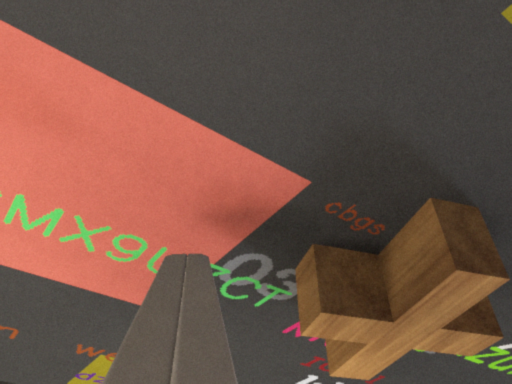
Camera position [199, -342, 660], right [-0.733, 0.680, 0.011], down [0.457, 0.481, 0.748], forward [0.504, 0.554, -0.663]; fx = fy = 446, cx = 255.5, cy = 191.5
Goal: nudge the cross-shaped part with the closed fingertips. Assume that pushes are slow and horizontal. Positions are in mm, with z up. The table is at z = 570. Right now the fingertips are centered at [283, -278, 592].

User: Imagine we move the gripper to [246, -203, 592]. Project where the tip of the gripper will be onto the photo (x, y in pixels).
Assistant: [439, 305]

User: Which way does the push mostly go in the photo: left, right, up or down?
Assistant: right

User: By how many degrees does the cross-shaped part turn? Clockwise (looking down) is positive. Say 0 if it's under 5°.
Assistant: 24

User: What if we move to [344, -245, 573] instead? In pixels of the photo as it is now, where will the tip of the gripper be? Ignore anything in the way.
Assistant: [156, 309]

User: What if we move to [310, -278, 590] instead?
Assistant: [131, 287]

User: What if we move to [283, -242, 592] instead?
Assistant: [273, 302]

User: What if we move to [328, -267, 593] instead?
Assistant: [123, 325]
